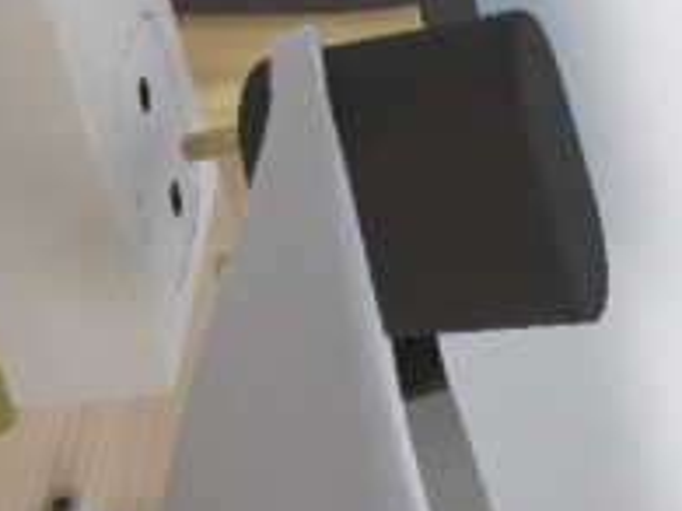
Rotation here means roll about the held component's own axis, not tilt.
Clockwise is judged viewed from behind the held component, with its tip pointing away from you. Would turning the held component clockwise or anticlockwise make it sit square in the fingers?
Anticlockwise
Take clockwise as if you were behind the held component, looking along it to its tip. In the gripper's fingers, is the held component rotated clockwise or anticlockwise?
Clockwise
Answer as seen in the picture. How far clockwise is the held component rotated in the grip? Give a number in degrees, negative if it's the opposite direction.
+18
